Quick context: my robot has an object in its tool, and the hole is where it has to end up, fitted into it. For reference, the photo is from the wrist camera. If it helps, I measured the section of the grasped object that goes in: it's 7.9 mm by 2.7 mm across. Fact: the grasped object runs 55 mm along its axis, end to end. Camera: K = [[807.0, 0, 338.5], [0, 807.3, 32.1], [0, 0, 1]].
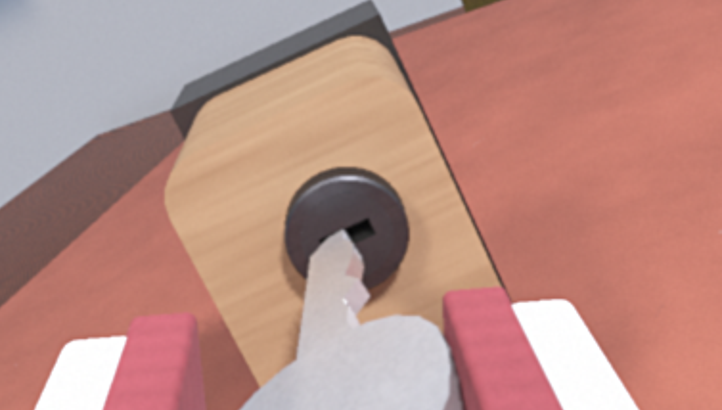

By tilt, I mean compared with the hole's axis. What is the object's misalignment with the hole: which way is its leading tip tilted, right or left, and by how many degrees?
Right, 4 degrees
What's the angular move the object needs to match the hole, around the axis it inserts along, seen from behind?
7 degrees clockwise
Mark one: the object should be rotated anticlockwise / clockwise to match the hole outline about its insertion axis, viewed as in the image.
clockwise
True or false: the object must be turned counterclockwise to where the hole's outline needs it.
False
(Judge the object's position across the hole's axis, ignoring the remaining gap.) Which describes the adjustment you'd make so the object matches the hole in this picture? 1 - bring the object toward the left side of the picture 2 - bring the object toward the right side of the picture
2
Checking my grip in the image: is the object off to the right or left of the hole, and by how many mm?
Left, 1.0 mm
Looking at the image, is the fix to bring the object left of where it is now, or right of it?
The fix is to bring it right.
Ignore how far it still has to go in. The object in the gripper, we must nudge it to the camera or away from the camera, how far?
Away from the camera, 2.7 mm.
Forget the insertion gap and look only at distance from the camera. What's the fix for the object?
Move it away from the camera.
